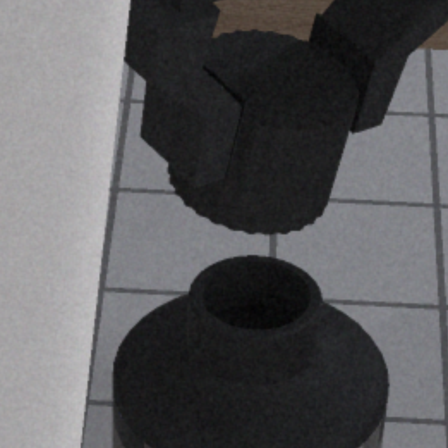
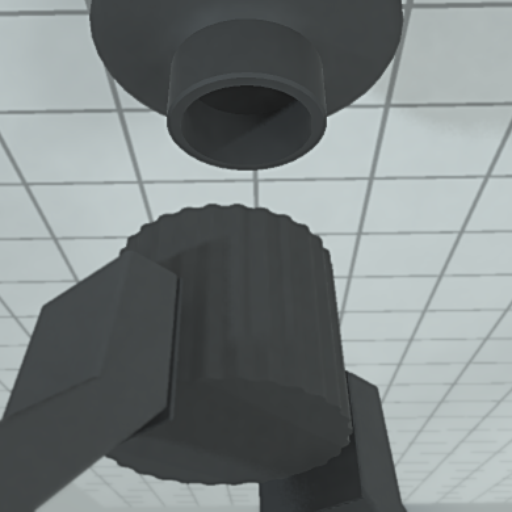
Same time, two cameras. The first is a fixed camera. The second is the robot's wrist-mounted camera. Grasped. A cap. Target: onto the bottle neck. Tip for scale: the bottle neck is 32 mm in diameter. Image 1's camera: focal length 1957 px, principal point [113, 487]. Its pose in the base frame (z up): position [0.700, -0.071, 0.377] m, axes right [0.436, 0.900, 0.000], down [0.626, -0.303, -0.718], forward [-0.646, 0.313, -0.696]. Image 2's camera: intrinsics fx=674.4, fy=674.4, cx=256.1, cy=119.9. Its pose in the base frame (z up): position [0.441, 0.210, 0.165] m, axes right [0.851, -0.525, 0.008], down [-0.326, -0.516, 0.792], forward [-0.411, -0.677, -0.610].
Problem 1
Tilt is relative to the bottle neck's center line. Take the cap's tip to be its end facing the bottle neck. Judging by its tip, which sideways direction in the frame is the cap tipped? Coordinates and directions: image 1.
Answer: Left
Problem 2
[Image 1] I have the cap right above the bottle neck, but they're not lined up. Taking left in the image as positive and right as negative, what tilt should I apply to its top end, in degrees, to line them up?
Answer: 9°
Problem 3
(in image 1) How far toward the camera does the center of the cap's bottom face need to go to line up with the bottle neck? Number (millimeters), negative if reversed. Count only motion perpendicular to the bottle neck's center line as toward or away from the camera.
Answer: 4
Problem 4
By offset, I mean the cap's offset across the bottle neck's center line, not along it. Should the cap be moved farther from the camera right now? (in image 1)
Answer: No
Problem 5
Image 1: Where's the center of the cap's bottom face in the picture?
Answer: [248, 182]
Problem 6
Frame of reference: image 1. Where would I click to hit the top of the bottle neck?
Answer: [255, 294]
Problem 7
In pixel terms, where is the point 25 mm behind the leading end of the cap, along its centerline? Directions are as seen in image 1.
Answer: [271, 92]
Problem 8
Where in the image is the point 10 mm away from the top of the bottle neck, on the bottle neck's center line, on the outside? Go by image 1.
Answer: [257, 261]
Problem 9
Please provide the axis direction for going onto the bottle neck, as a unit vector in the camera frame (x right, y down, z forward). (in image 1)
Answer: [0.00, 0.72, 0.70]
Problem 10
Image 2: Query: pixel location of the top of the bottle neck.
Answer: [246, 128]
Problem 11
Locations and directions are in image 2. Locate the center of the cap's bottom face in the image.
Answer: [225, 272]
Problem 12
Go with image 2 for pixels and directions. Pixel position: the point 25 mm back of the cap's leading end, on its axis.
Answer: [222, 414]
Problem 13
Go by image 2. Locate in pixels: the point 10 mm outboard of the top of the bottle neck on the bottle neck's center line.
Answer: [246, 170]
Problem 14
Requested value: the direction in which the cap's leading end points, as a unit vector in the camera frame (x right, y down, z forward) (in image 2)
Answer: [-0.02, -0.68, 0.73]
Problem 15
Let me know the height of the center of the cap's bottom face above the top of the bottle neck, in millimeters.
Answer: 29 mm
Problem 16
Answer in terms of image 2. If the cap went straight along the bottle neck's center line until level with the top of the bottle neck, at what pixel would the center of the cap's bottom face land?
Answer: [228, 138]
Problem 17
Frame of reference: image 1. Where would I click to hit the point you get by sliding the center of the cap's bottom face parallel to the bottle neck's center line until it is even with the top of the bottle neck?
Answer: [242, 283]
